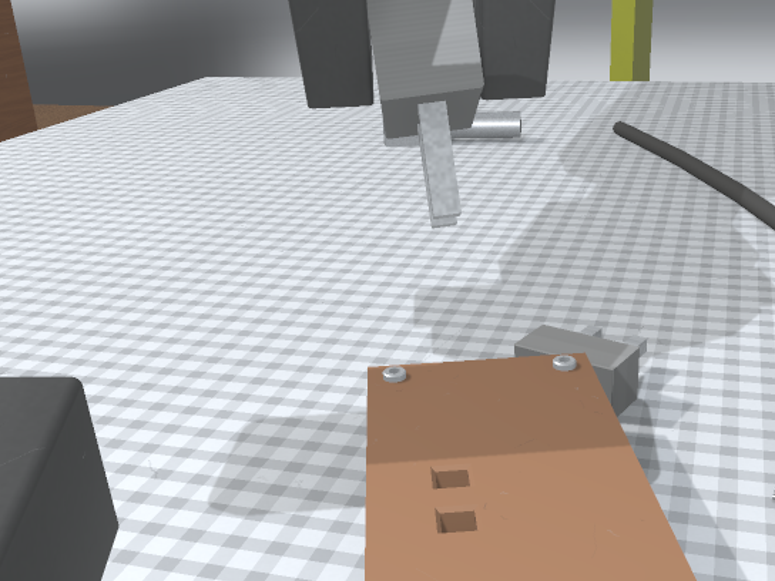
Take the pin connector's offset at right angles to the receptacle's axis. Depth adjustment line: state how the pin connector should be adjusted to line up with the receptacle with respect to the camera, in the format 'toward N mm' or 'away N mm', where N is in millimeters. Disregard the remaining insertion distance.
away 3.2 mm

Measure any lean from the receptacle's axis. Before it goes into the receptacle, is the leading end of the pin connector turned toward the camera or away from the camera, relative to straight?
toward

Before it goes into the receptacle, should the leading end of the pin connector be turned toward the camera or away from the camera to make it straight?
away

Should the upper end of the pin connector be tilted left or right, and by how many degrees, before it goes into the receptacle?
Right, 6 degrees

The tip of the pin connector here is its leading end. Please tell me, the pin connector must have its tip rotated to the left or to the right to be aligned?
To the left.

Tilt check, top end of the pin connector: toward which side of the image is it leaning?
Left
